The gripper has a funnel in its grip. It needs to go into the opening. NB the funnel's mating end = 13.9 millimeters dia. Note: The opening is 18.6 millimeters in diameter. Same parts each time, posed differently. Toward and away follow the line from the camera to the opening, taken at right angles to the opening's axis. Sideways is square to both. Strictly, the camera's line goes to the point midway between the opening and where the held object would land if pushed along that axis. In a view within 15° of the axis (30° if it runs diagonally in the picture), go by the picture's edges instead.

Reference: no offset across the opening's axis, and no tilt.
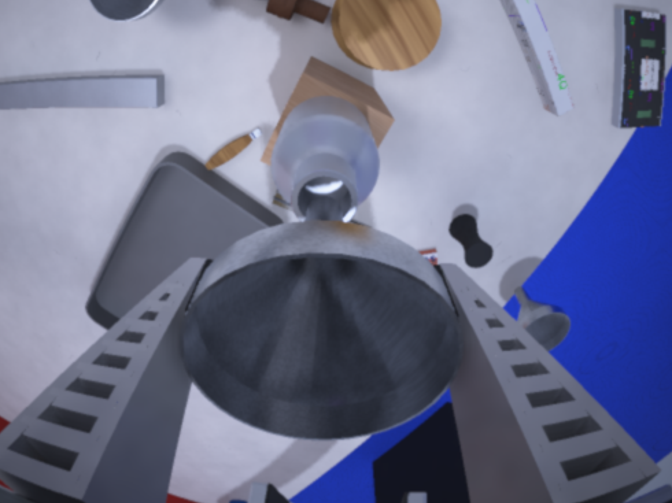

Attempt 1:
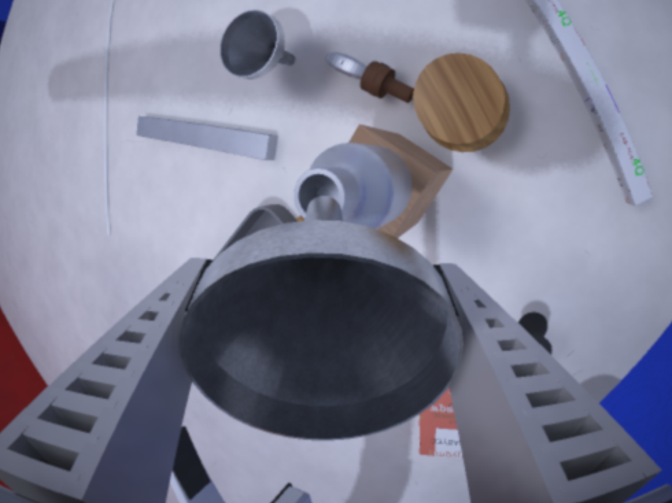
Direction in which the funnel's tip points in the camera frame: [0.00, -0.48, 0.88]

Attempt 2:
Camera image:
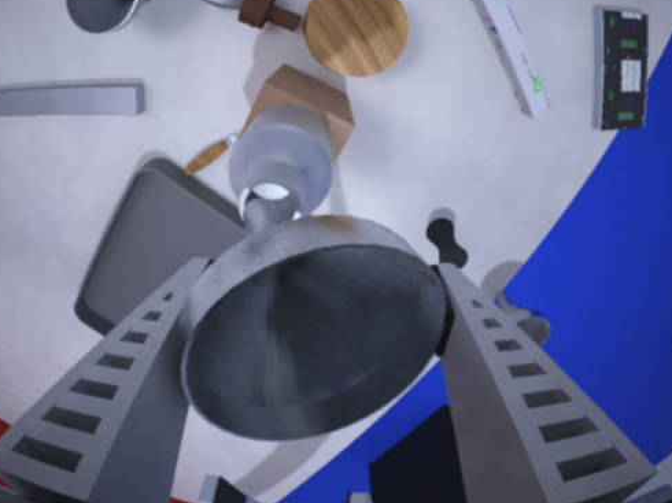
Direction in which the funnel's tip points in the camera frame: [-0.33, -0.46, 0.82]

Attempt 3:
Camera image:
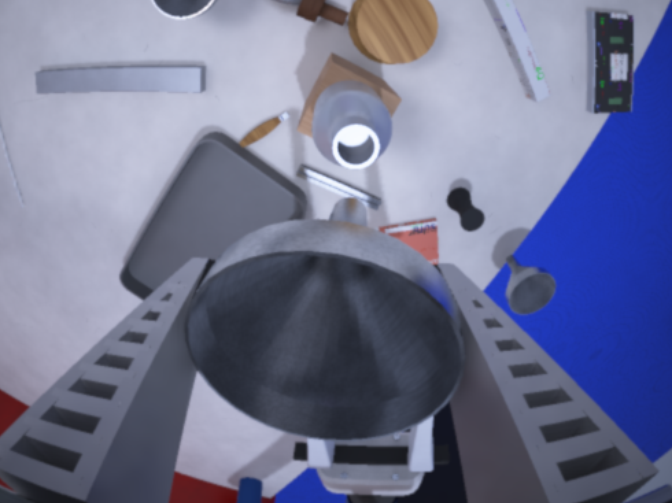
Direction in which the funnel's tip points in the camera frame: [0.13, -0.48, 0.87]

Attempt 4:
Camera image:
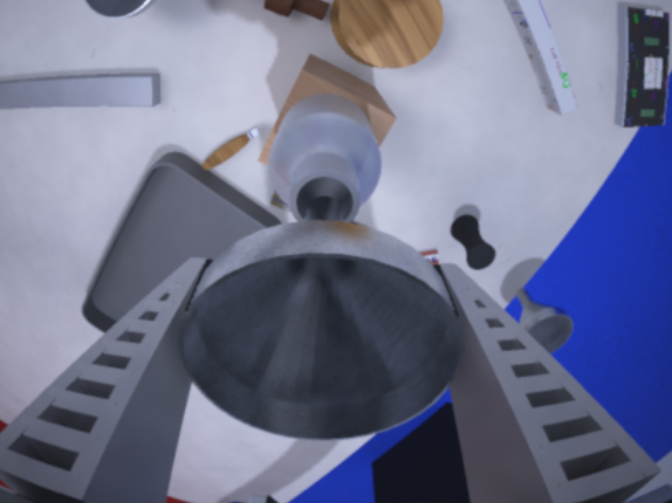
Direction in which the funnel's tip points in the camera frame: [0.00, -0.48, 0.88]

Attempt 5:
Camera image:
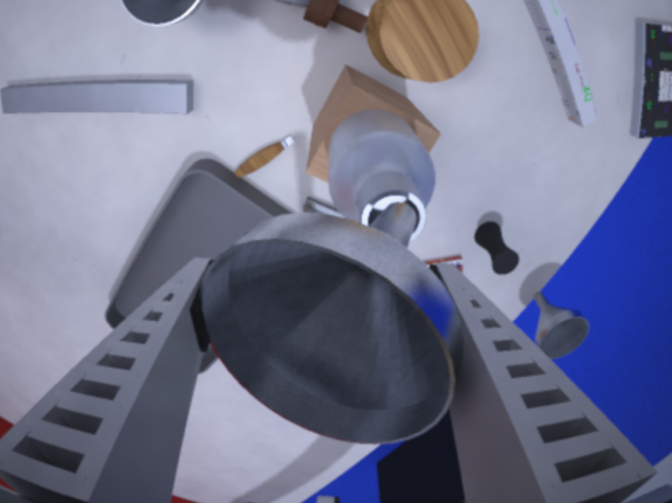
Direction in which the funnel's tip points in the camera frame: [0.39, -0.43, 0.81]

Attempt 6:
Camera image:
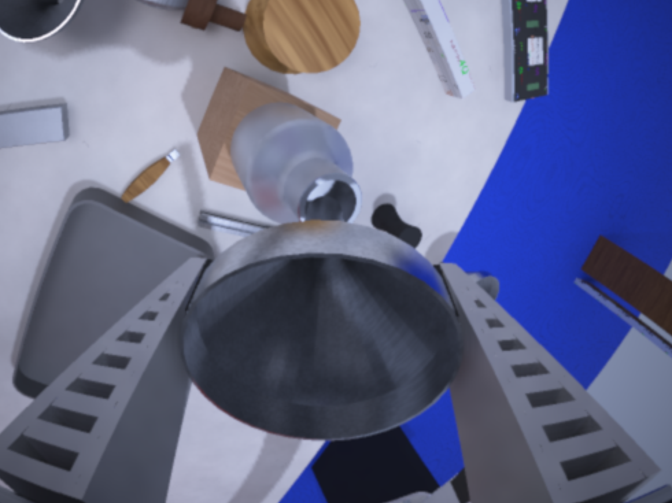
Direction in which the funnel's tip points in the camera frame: [0.00, -0.48, 0.88]
